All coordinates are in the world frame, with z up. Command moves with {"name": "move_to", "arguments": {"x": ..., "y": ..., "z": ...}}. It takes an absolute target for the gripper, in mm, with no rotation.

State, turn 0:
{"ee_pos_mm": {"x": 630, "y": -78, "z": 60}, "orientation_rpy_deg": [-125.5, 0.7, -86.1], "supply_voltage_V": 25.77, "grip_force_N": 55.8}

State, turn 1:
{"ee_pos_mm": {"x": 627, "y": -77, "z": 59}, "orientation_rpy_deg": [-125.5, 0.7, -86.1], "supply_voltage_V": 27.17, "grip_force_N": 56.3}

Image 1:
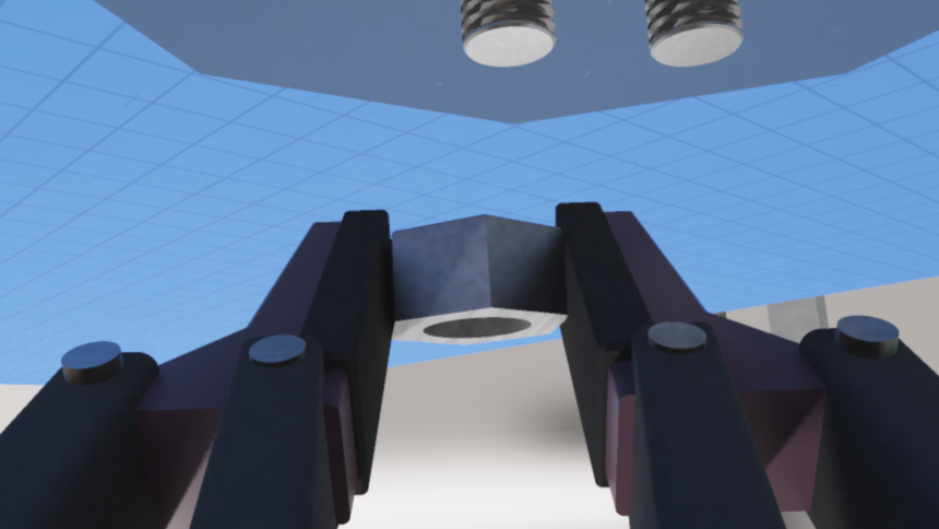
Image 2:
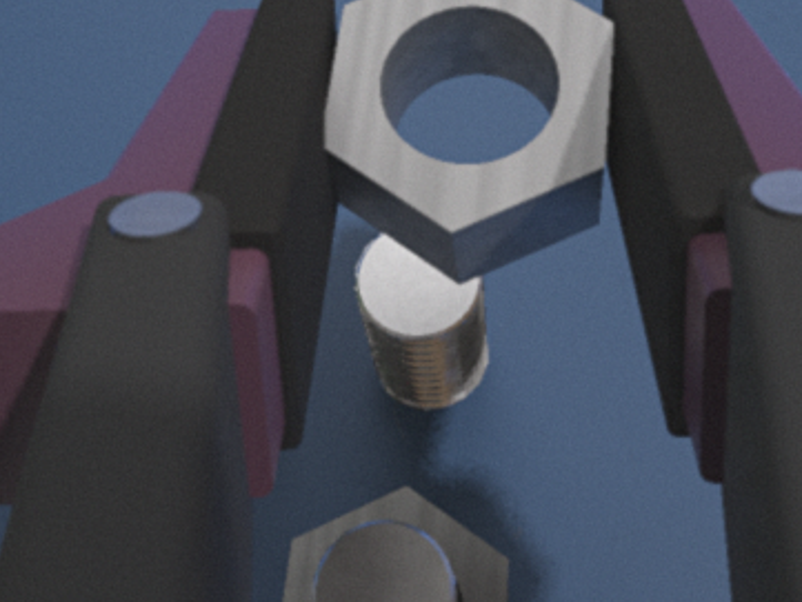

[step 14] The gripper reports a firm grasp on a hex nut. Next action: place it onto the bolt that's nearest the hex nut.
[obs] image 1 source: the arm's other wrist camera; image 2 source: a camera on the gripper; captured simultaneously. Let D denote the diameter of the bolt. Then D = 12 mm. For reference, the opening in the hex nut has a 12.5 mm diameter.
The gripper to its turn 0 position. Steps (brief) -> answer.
Now at {"x": 627, "y": -77, "z": 59}
Move by {"x": 3, "y": -1, "z": 1}
x: 627 + 3 = 630
y: -77 - 1 = -78
z: 59 + 1 = 60
Answer: {"name": "move_to", "arguments": {"x": 630, "y": -78, "z": 60}}
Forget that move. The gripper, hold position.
{"name": "move_to", "arguments": {"x": 627, "y": -77, "z": 59}}
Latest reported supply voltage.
27.17 V
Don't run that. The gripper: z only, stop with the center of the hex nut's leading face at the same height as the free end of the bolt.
{"name": "move_to", "arguments": {"x": 627, "y": -77, "z": 34}}
